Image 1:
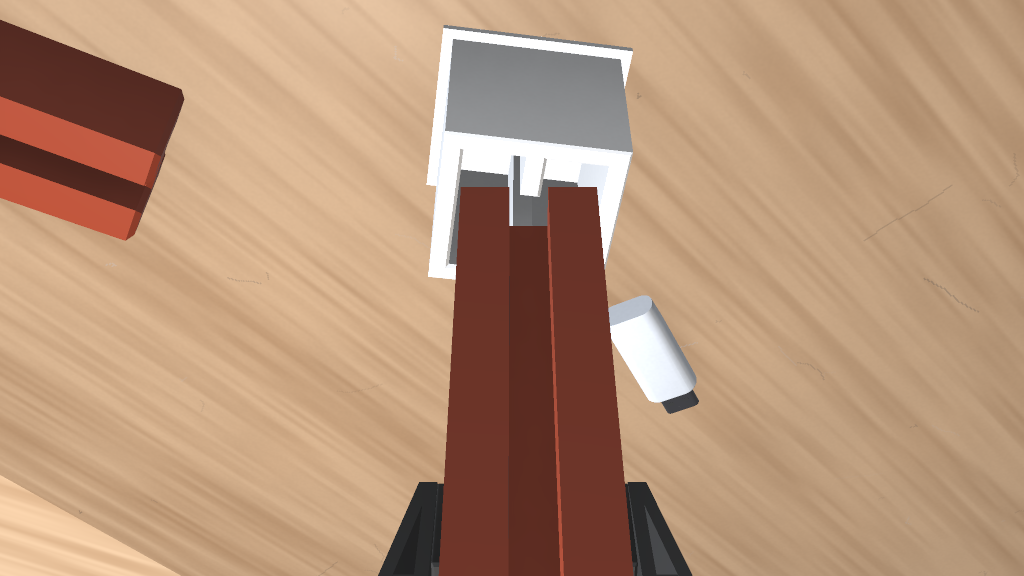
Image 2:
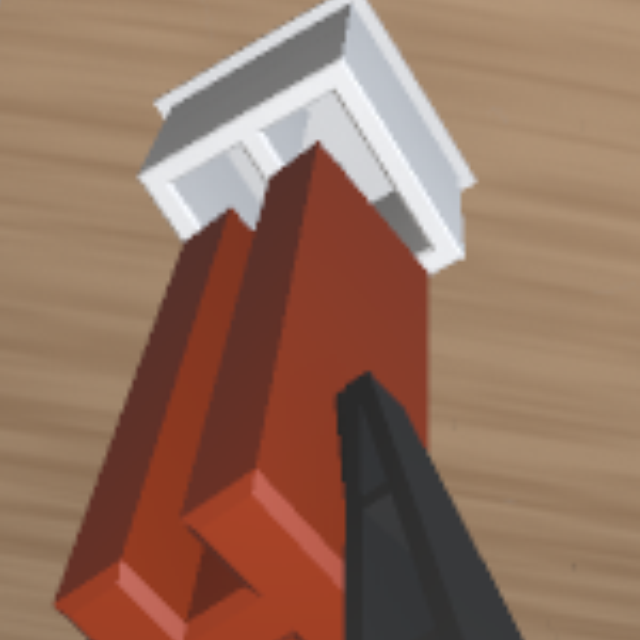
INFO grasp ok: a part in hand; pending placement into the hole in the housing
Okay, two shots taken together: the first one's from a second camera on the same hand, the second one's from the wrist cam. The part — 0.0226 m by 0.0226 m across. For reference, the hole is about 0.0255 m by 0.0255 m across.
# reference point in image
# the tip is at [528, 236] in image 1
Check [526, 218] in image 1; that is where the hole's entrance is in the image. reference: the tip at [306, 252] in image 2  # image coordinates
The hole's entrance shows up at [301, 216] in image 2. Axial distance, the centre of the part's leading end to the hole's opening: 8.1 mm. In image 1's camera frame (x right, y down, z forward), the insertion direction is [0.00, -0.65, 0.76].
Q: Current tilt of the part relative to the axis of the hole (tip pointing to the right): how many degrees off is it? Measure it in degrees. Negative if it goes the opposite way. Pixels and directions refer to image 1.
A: 0
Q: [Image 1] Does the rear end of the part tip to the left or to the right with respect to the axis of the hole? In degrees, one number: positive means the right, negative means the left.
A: 0
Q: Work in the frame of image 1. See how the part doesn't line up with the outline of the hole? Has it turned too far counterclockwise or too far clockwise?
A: counterclockwise
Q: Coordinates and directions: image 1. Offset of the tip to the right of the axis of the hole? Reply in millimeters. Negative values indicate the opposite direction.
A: 0
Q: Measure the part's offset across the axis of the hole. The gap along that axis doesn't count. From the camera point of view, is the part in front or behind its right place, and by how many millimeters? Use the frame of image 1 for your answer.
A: In front, 2 mm
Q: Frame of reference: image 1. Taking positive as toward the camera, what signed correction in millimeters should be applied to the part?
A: -2 mm
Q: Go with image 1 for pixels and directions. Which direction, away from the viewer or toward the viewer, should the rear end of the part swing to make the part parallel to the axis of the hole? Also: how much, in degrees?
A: 0 degrees
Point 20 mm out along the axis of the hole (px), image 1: [527, 290]
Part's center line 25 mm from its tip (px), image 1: [529, 334]
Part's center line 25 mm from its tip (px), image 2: [291, 335]
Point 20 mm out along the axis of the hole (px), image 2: [290, 275]
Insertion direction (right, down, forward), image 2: [0.10, -0.51, 0.85]
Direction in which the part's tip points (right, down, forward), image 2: [0.10, -0.51, 0.85]
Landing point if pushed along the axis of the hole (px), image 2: [310, 229]
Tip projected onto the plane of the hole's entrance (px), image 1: [527, 208]
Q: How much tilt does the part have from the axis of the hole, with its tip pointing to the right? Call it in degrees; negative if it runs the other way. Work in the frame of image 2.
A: 0
